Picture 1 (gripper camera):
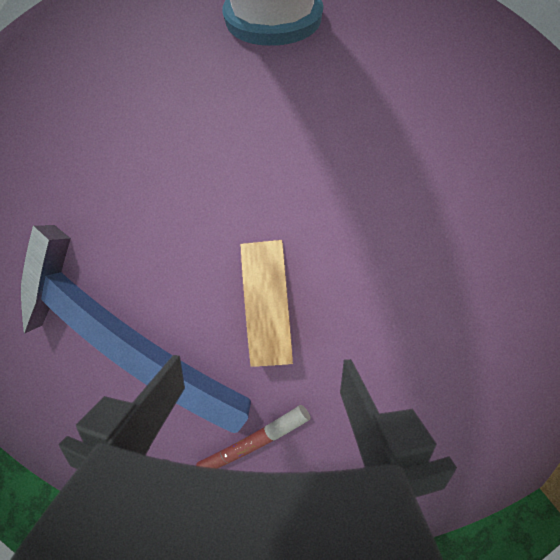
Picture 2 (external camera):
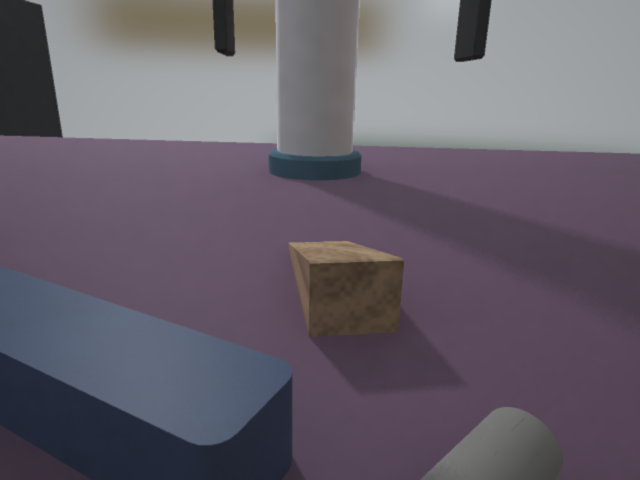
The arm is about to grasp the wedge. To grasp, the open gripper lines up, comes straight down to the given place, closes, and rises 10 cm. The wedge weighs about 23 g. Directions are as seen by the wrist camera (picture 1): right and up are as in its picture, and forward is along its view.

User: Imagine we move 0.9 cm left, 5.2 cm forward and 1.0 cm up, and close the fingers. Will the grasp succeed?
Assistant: No.

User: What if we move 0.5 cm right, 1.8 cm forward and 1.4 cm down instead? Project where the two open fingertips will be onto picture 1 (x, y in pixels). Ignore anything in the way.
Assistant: [205, 385] and [342, 387]

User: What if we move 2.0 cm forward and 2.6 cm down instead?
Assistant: [199, 400] and [330, 404]
